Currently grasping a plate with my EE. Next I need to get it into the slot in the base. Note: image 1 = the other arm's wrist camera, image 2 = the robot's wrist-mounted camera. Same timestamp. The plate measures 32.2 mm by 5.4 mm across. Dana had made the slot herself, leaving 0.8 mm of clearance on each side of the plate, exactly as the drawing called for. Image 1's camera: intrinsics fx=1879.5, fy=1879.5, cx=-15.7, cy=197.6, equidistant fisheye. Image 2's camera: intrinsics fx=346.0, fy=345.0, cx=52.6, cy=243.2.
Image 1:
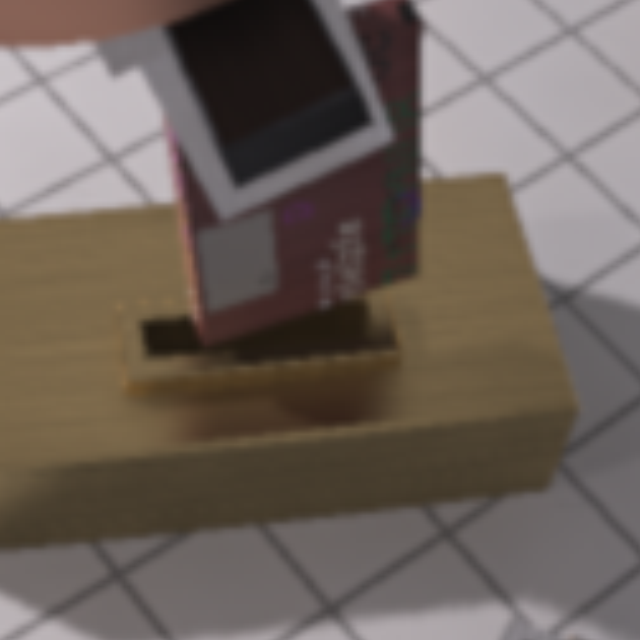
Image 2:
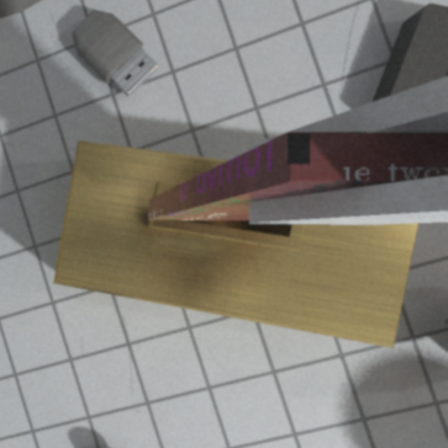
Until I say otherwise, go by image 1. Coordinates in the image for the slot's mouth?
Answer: [258, 328]

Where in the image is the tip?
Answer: [306, 296]

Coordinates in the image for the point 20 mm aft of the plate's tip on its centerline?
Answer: [301, 213]

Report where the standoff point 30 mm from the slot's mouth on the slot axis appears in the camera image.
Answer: [274, 194]

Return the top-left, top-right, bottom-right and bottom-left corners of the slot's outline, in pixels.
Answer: [139, 320], [367, 297], [377, 335], [145, 359]

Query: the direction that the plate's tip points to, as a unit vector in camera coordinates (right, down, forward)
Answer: [0.17, 0.60, 0.78]

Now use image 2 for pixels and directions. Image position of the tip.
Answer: [210, 209]

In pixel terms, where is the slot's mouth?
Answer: [227, 214]

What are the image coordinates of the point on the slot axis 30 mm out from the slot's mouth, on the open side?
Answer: [283, 202]

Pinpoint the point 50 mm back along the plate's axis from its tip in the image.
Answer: [400, 166]

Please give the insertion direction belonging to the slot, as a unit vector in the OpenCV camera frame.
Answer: [0.14, -0.01, 0.99]

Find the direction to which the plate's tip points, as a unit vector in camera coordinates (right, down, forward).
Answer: [0.00, 0.01, 1.00]

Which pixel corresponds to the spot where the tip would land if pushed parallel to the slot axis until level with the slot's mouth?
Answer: [203, 211]

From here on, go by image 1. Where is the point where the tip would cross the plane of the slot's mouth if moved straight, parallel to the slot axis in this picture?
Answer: [302, 322]

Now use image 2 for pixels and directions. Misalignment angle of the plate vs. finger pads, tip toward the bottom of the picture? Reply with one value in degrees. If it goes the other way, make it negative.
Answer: 1

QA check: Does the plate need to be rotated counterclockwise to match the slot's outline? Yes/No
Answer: No

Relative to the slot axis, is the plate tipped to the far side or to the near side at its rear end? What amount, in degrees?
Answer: far side, 8°

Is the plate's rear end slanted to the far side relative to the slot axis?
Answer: yes

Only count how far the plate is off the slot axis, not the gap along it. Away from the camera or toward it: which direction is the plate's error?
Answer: Toward the camera.

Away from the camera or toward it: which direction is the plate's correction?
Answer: Away from the camera.
